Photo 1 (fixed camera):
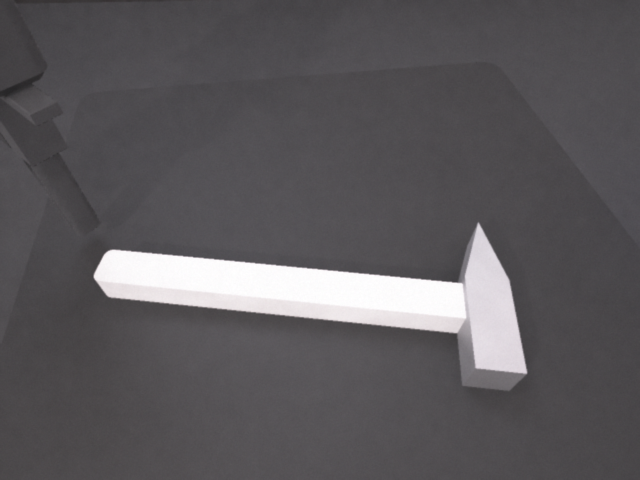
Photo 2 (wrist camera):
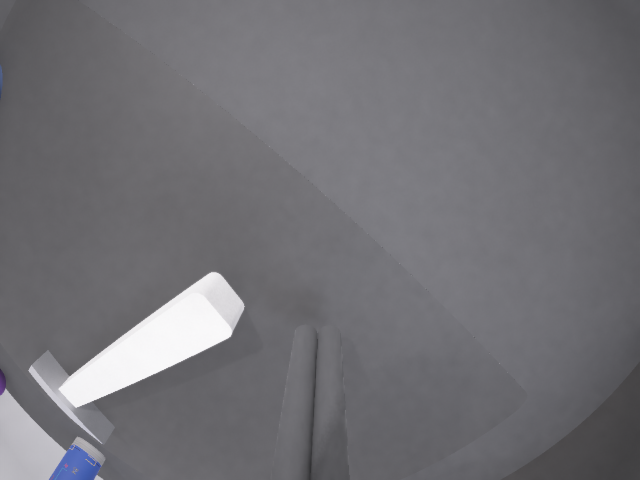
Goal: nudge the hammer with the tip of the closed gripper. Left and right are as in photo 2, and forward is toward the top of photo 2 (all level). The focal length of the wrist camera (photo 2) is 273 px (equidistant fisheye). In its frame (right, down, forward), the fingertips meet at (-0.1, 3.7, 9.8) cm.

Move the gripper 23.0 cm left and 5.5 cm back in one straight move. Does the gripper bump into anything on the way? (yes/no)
yes

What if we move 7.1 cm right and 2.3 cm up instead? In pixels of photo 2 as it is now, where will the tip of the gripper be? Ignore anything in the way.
(513, 365)

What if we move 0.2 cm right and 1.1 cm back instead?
(322, 360)
